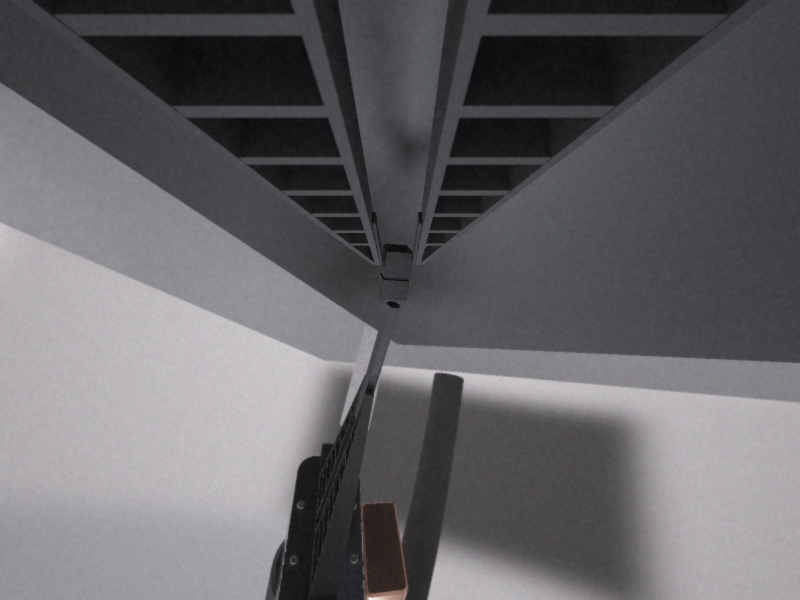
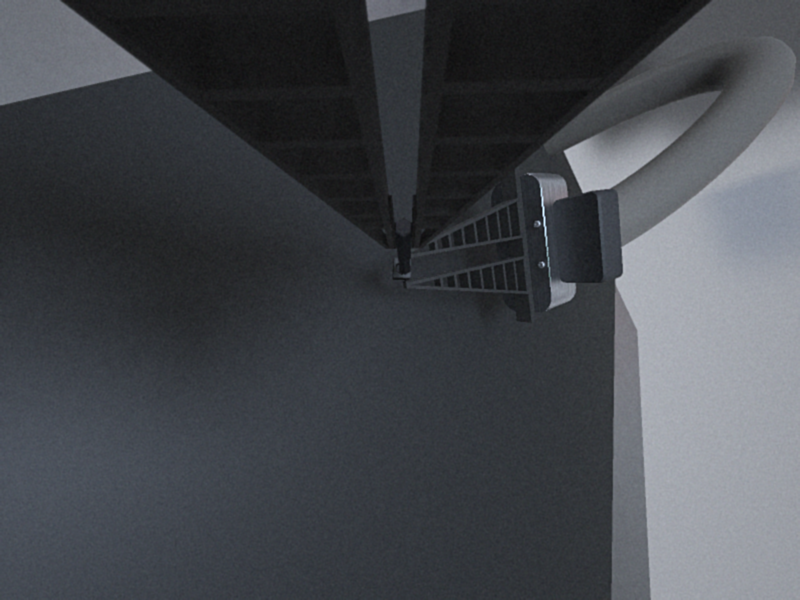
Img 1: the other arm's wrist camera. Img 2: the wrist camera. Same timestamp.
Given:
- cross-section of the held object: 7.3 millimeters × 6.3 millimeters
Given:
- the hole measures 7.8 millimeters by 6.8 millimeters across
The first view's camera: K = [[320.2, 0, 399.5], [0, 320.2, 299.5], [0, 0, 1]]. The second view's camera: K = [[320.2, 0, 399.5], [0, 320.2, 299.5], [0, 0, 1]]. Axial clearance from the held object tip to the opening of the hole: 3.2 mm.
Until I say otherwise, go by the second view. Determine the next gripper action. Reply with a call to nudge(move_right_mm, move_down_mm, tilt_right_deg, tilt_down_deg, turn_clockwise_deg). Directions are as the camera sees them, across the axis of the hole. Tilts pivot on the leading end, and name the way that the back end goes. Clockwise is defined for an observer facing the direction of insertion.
nudge(-1.4, -1.1, 4, 7, 2)
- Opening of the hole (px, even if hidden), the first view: [391, 296]
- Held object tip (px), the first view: [393, 304]
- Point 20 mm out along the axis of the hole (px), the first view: [386, 334]
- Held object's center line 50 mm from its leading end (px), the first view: [369, 386]
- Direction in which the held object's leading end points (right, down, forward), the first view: [0.27, -0.88, -0.39]
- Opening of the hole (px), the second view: [402, 267]
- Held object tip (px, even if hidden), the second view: [404, 269]
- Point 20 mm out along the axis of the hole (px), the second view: [404, 264]
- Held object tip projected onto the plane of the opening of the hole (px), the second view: [404, 269]
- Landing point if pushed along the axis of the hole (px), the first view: [394, 297]
